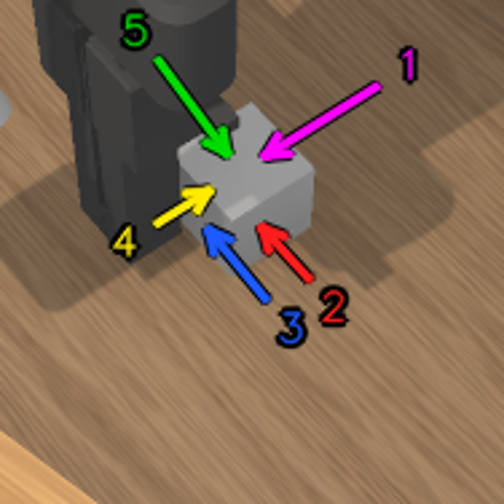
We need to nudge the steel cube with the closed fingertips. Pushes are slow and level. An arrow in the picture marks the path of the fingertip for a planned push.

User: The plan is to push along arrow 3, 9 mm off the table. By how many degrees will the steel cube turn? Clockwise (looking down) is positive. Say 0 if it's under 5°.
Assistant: 36
